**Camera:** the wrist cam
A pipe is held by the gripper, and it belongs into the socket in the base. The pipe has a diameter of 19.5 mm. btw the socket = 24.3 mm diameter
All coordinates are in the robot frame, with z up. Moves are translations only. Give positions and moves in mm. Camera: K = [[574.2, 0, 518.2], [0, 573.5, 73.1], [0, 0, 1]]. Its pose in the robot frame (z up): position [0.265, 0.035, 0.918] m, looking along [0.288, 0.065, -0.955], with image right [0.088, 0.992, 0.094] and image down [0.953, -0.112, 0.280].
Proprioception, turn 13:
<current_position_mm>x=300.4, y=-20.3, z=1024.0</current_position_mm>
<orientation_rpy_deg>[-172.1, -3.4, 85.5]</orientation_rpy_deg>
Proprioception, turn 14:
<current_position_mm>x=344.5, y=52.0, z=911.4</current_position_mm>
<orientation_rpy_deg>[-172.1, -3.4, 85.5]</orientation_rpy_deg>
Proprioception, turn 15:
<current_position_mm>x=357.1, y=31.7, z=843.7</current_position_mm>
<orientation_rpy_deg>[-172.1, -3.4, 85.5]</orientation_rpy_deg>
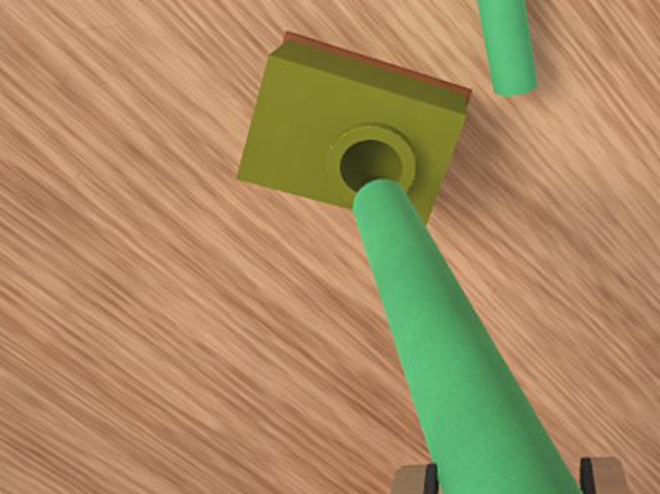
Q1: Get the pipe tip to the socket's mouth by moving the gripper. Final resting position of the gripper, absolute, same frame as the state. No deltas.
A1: x=352.2, y=25.8, z=821.8
